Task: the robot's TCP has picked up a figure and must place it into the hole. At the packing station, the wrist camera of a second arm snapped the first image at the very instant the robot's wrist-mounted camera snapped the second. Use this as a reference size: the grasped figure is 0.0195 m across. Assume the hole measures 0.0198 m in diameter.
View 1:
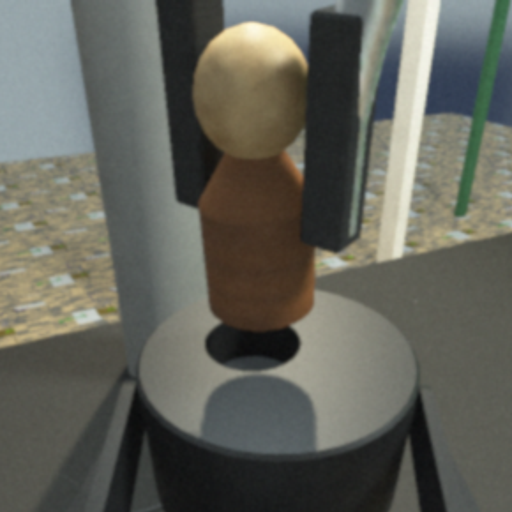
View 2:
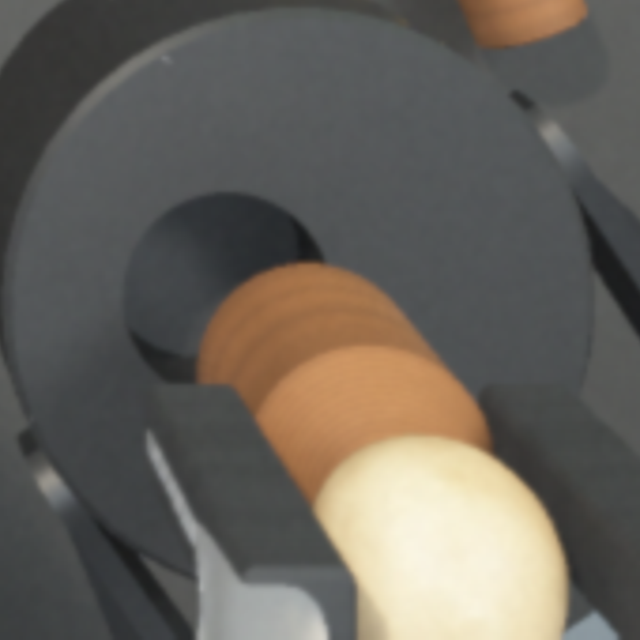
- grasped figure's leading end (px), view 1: (261, 303)
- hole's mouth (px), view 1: (252, 342)
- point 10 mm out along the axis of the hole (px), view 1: (251, 299)
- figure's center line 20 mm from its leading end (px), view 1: (257, 195)
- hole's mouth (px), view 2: (227, 296)
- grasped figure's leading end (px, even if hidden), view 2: (307, 372)
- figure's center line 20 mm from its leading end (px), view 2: (373, 474)
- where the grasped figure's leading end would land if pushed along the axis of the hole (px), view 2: (271, 322)
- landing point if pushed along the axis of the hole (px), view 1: (262, 355)
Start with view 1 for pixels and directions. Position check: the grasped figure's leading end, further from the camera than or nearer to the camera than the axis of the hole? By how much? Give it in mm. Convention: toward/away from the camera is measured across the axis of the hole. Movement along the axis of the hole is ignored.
4.5 mm nearer
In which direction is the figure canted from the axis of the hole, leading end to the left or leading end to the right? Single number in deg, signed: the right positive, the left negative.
2
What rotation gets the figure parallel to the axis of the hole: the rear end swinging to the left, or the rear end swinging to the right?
right
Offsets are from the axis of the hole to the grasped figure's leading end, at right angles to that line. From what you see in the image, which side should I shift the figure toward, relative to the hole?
The left
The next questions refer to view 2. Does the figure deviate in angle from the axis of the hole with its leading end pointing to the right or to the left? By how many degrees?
2° right
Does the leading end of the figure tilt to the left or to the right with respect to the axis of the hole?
right
